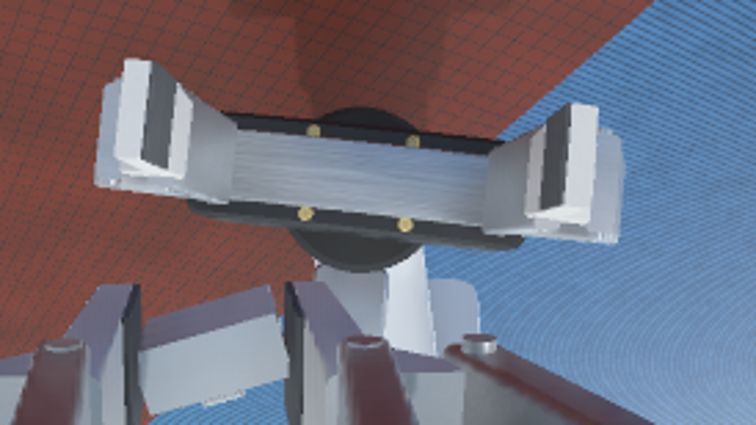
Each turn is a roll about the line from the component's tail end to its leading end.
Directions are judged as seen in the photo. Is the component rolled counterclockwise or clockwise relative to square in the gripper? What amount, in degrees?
counterclockwise, 17 deg
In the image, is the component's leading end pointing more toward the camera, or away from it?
away
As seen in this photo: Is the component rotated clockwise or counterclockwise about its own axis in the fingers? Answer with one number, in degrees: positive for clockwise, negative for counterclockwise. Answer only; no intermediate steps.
-17
